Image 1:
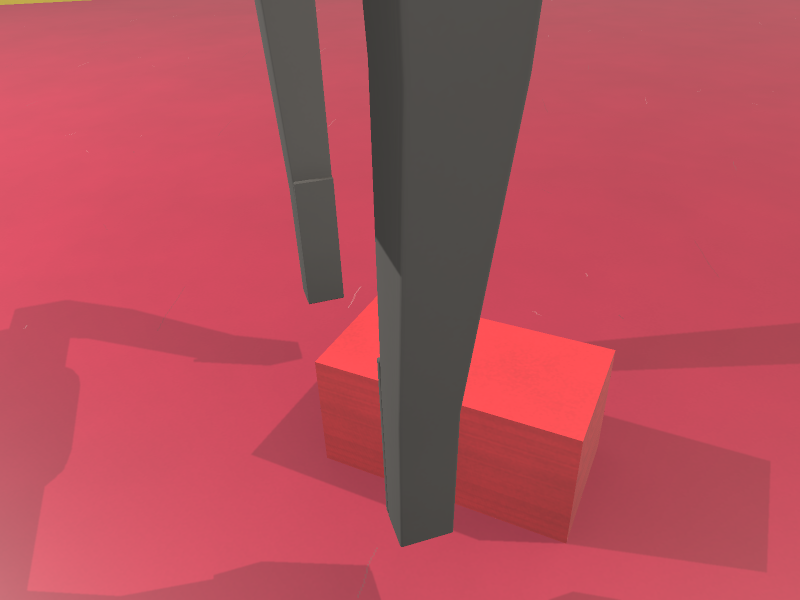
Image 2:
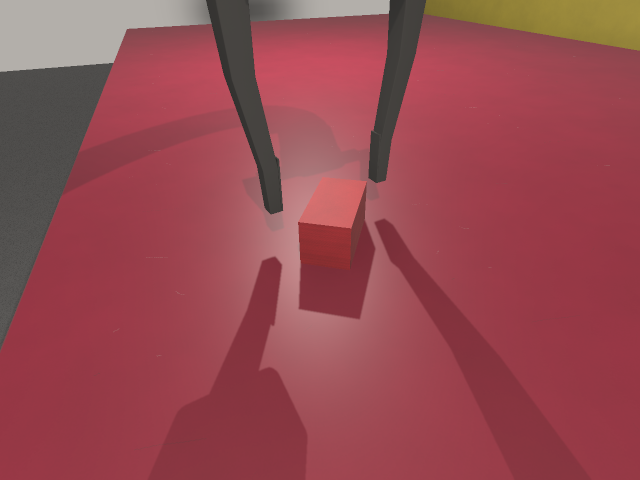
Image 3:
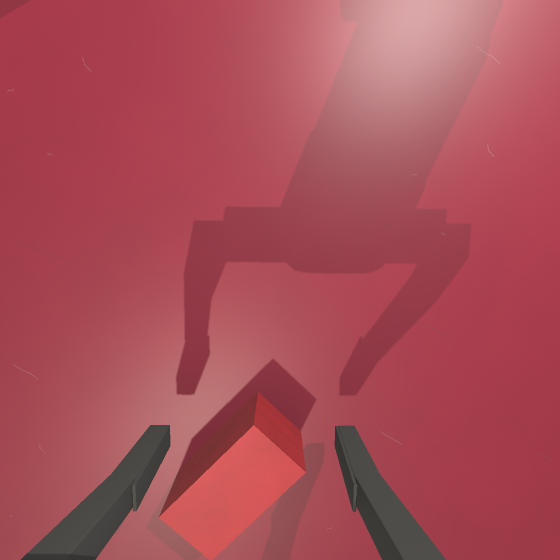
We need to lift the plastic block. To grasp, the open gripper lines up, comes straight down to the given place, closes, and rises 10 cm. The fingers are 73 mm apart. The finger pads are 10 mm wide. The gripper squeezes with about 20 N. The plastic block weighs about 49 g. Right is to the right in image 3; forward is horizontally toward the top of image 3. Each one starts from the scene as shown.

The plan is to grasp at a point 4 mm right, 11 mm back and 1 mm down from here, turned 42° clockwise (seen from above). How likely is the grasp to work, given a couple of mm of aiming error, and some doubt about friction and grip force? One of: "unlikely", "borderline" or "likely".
likely

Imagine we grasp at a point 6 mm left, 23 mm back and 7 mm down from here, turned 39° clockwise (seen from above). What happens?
It's held firmly, and lifts cleanly.

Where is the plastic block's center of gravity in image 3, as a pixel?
(236, 470)

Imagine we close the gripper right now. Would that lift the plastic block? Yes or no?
No

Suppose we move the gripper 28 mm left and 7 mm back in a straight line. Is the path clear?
No.

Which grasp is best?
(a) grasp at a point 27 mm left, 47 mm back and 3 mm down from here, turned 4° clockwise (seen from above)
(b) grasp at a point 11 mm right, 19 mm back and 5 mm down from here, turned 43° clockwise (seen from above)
(b)

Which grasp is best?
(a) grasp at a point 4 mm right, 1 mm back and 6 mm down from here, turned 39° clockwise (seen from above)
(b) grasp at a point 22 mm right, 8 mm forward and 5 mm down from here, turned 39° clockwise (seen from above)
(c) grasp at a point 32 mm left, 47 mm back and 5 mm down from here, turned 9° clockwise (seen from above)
(a)

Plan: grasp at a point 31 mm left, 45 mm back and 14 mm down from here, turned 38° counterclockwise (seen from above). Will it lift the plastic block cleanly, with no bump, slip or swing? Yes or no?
No

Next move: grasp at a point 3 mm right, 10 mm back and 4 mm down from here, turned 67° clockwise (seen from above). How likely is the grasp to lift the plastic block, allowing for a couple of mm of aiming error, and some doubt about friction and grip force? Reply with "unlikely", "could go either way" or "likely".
likely

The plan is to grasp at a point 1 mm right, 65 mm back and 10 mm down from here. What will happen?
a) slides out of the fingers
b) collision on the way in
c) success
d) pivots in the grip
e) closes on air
e
